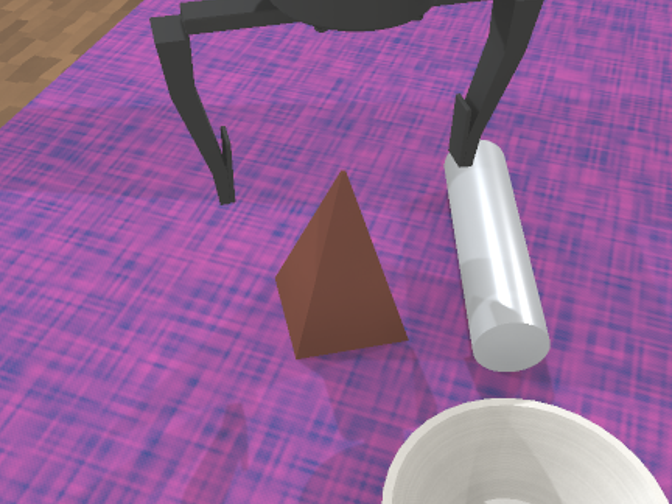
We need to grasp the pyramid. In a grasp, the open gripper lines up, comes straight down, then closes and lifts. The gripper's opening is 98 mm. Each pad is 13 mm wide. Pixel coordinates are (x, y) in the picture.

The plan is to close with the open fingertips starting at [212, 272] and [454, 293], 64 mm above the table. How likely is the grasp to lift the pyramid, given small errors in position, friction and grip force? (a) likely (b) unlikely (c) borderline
b
